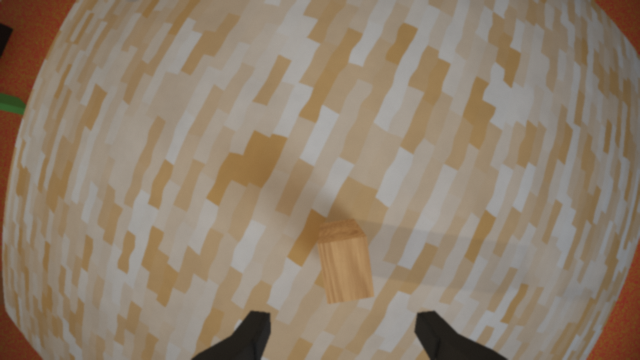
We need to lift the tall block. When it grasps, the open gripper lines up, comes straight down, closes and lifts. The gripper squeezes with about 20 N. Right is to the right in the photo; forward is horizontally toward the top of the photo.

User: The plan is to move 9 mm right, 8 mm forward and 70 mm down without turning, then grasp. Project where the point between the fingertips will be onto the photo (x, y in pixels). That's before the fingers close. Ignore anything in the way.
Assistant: (351, 266)

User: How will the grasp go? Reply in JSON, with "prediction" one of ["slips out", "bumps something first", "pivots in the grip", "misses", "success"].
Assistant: {"prediction": "success"}

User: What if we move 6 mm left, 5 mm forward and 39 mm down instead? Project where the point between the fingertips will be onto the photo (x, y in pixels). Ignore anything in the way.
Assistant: (330, 286)

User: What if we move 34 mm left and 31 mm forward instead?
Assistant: (270, 263)

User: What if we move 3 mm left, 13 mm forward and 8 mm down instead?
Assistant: (338, 295)

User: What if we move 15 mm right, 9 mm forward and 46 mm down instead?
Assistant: (363, 277)

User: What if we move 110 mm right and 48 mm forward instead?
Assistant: (540, 218)

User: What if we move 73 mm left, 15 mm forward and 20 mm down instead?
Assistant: (211, 276)

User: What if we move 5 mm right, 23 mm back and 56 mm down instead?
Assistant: (346, 314)
